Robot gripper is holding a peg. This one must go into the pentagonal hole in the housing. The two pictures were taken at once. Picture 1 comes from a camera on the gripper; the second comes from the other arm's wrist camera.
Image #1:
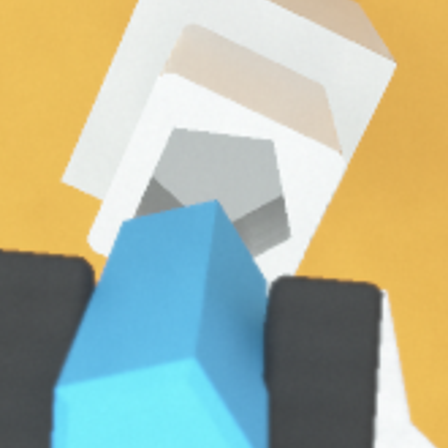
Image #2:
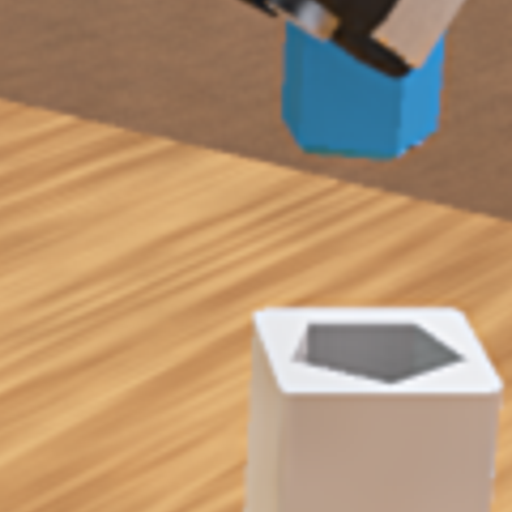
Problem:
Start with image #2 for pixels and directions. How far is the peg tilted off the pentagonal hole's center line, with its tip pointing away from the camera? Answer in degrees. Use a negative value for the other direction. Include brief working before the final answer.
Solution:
Tip at [355, 140]
10 mm back along its center line: [363, 13]
If it were straight, that would be at [363, 13]
The difference has a component of 0.0 px further from the camera
At about 3.3 px/mm, that's 0.0 / 3.3 = 0.0 mm
Its rear end leans asin(0.0 / 10) = 0° that way
So: 0
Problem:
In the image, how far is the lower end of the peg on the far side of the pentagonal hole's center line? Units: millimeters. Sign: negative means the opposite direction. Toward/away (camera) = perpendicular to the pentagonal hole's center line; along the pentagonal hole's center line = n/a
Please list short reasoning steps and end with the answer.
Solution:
Image #2: tip at [355, 140], pentagonal hole at [374, 349]
Image #1: tip at [186, 271], pentagonal hole at [215, 202]
Let g be the gap along the axis, d the offset away from image #2's camera, and s the offset to the right in image #2
s ≈ -2.6 mm
In image #2 it looks 16.0 mm out along the axis: 0.93 g + 0.36 d = 16.0
In image #1 it looks -1.5 mm across the axis (right is positive): -0.89 d + 0.46 s = -1.5
Solving: g = 17.1 mm, d = 0.3 mm
So: 0.3
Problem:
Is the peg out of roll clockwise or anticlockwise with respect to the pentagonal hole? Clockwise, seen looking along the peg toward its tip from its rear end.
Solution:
Anticlockwise
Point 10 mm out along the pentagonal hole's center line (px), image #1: [211, 227]
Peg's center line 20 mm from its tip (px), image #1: [171, 346]
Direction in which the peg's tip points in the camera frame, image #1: [0.00, -0.33, 0.94]
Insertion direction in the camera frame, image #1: [0.00, -0.33, 0.94]
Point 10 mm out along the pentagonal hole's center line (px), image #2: [382, 230]
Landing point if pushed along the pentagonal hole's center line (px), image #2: [341, 346]
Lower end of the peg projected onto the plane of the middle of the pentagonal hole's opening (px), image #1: [195, 223]
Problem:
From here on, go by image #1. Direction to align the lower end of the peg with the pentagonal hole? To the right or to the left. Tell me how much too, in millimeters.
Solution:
1.8 mm right
